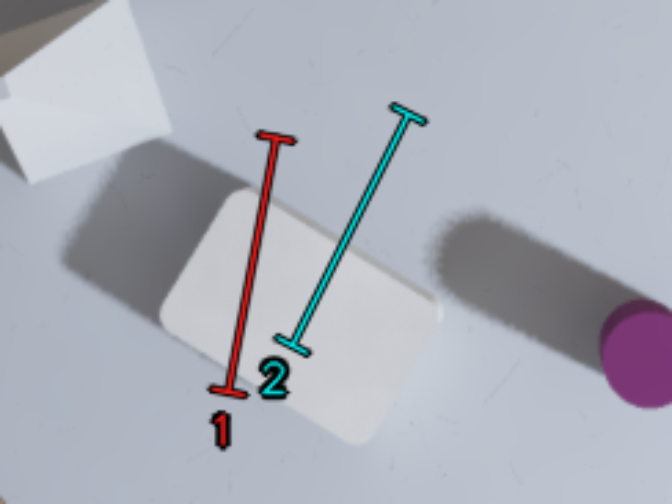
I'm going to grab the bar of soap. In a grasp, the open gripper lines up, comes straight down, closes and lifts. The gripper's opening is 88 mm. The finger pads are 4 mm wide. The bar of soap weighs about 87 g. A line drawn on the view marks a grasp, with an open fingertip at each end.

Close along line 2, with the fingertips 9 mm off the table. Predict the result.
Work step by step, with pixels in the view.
Open fingertips: (292, 345) and (408, 114)
Way in: a finger hits the bar of soap at (279, 349).
Answer: A finger hits the bar of soap on the way in.
